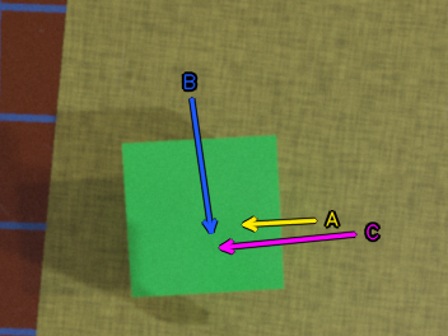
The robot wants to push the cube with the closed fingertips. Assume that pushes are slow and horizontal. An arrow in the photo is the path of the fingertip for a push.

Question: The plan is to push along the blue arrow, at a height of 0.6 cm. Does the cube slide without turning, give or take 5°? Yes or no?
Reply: Yes
